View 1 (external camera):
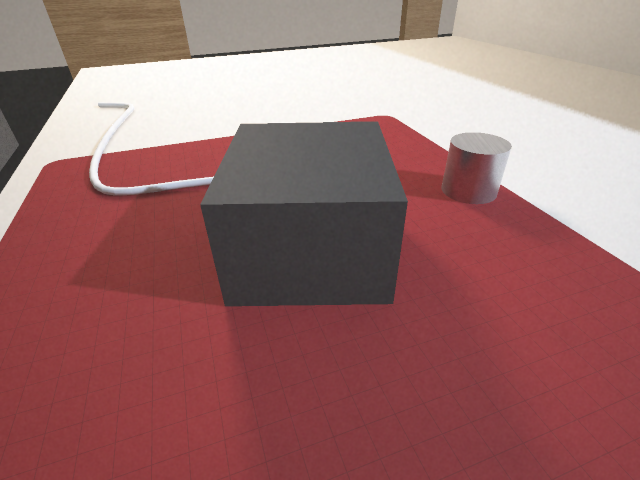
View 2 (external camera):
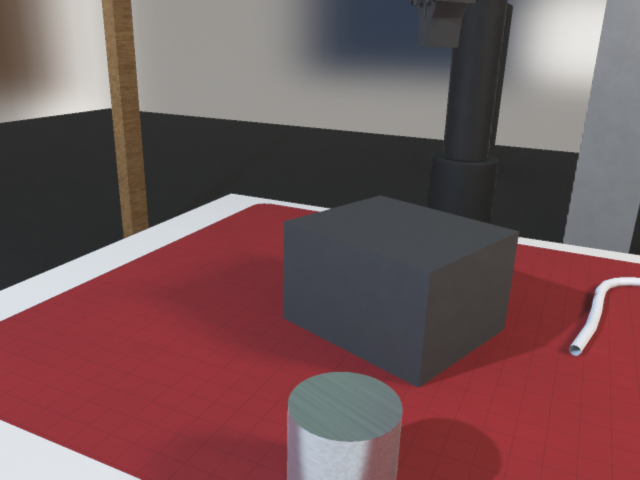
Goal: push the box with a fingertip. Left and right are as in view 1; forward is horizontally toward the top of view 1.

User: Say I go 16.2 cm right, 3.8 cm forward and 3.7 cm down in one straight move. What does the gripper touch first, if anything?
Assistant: Nothing
